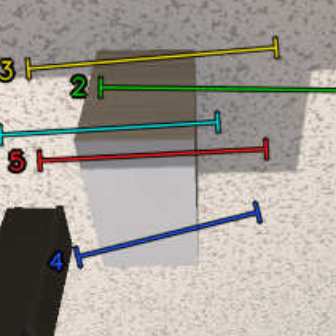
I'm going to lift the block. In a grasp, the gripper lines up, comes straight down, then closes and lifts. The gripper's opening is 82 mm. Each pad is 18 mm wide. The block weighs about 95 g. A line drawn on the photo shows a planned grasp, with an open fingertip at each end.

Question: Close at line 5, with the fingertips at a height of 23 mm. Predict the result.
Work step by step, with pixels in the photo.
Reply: Open fingertips: [39, 160] and [266, 149]
Way in: clear.
The fingers overlap it by 21 mm from their tips.
Width at the pads: 35 mm
Once gripped, the pads press on it head-on.
Weight: about 95 g
Center of mass: [148, 160], 4 mm horizontally from the middle of where it's gripped
The pads can hold that.
Answer: It's held firmly, and lifts cleanly.
